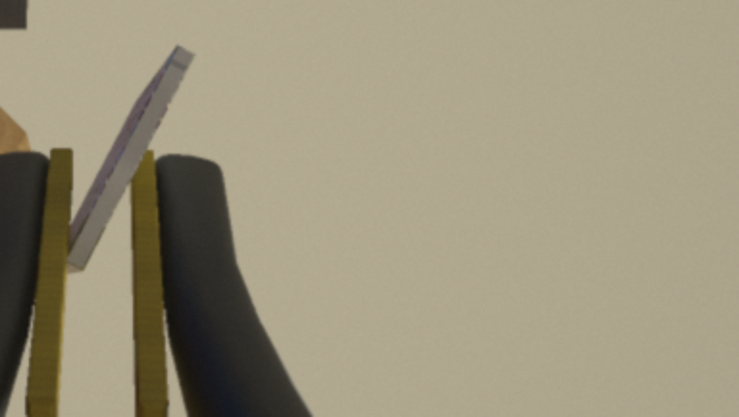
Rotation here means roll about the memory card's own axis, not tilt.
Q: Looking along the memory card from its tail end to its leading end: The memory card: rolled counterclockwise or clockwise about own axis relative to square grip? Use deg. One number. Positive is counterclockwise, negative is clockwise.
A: -26
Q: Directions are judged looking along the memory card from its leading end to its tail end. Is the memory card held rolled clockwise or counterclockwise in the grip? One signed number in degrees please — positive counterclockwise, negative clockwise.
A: 26
